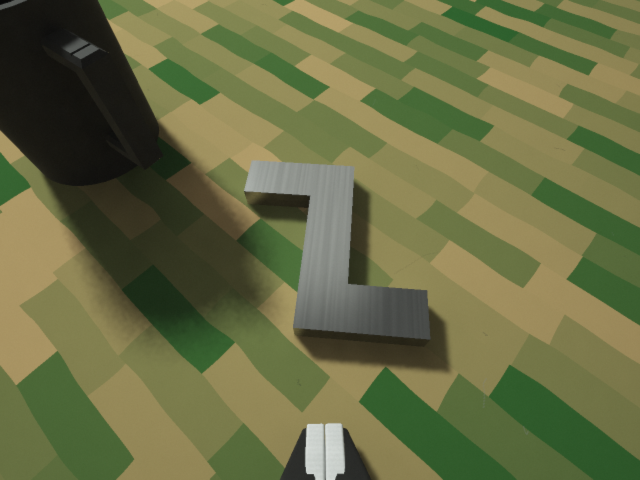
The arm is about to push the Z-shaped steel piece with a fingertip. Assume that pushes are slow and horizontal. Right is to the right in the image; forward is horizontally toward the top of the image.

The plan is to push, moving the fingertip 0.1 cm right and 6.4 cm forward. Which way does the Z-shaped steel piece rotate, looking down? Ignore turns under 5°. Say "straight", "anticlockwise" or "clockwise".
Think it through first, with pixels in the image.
The push goes from [324, 430] to [325, 273].
In the image, it goes mostly up.
The center of mass is at [327, 242].
The push's line passes through the center of mass.
Pushing up, through the center of mass, slides it with almost no turn.
Answer: straight
